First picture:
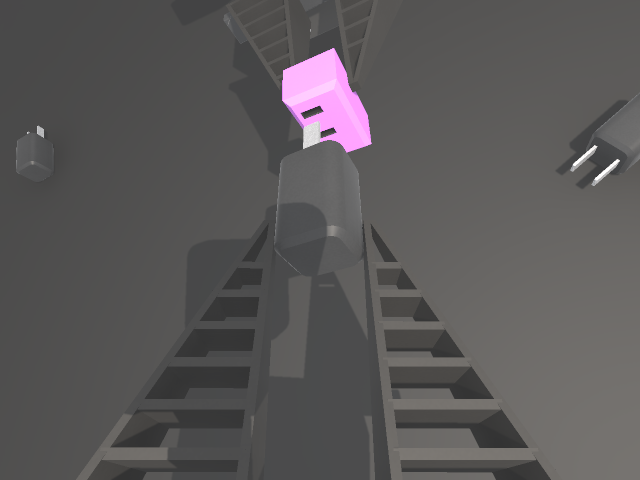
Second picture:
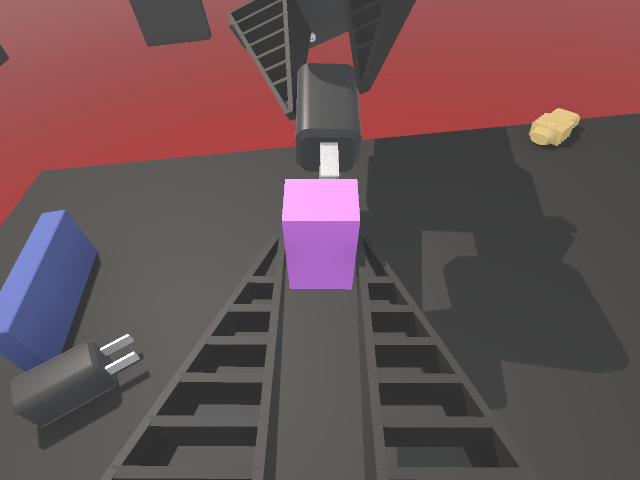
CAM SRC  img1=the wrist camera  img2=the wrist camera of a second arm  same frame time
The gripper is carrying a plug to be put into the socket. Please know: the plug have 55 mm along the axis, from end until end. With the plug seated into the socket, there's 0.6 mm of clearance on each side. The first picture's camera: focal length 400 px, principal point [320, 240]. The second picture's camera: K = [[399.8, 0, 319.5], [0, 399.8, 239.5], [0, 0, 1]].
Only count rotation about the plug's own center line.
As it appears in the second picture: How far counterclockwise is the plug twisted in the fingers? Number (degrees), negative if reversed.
-27
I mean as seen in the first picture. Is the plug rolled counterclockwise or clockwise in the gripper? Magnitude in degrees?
Counterclockwise, 27°
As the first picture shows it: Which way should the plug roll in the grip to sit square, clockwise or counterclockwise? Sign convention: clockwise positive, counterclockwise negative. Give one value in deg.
27
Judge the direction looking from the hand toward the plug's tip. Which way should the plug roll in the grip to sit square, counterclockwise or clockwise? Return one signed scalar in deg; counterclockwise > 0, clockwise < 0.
-27
